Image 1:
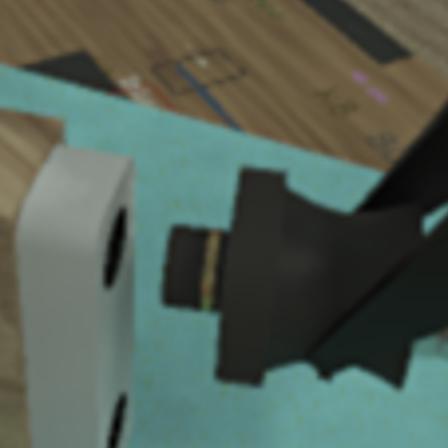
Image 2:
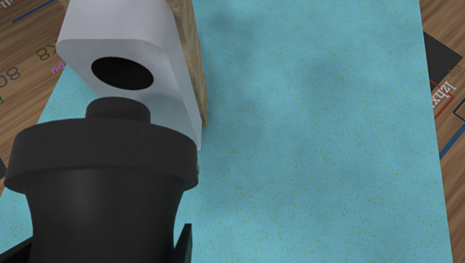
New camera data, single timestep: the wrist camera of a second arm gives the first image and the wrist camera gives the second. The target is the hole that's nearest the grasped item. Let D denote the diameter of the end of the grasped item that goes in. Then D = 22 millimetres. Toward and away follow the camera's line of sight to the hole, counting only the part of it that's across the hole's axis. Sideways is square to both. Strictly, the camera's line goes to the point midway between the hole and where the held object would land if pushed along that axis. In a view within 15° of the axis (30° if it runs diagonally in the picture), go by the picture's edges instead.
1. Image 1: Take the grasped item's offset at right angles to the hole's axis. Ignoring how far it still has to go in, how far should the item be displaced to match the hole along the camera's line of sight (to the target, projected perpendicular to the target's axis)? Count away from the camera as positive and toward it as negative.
-2 mm
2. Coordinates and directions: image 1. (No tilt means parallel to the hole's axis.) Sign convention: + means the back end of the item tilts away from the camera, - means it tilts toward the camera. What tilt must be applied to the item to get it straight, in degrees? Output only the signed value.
-3.6
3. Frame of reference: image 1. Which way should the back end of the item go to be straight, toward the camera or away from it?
Toward the camera, by 3.6°.
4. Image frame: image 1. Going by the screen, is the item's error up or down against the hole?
The error is down on the screen.
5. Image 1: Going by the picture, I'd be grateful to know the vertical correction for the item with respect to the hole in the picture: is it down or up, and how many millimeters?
Up, 2 mm
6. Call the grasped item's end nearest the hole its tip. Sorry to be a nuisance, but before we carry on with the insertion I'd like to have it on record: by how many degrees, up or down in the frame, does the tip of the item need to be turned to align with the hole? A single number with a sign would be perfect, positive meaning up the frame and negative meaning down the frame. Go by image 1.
+3.7°
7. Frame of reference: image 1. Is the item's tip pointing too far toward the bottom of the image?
Yes
